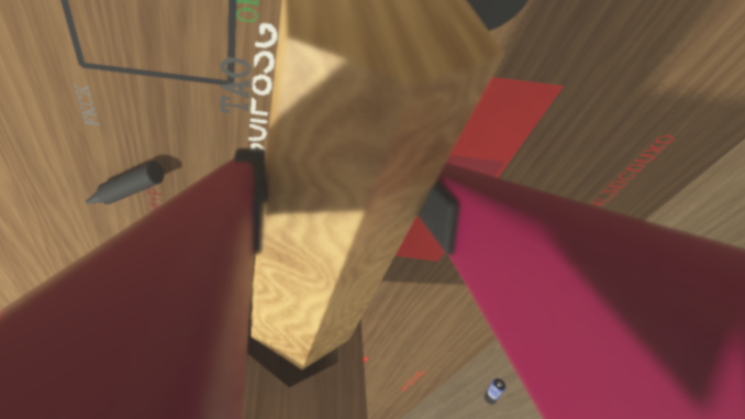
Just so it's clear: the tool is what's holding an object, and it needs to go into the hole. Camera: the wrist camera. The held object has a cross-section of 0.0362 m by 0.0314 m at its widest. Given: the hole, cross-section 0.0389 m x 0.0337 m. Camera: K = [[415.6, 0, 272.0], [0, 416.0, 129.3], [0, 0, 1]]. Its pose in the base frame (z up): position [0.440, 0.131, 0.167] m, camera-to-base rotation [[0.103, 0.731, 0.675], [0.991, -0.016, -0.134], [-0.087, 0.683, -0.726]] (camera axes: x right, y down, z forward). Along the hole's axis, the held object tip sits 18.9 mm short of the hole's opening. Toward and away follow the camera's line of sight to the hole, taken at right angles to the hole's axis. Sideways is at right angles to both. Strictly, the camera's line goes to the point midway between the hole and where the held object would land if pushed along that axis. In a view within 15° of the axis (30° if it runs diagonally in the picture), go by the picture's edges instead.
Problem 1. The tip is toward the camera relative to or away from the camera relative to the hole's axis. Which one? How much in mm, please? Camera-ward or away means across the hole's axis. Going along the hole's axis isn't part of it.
1.2 mm toward

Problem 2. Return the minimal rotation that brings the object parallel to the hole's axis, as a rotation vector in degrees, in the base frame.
[0, 0, -1]

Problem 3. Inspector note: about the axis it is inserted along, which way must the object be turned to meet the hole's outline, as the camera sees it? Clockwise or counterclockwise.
clockwise

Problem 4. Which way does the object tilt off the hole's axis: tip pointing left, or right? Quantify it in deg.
1 degree right

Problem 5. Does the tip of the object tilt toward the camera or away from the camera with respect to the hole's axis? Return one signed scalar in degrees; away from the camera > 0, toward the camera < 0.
0
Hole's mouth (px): (292, 327)
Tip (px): (299, 309)
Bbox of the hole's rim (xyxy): [244, 280, 338, 384]
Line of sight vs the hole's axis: 22 degrees
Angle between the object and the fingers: 61 degrees
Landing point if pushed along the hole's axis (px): (291, 331)
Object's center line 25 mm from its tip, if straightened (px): (311, 273)
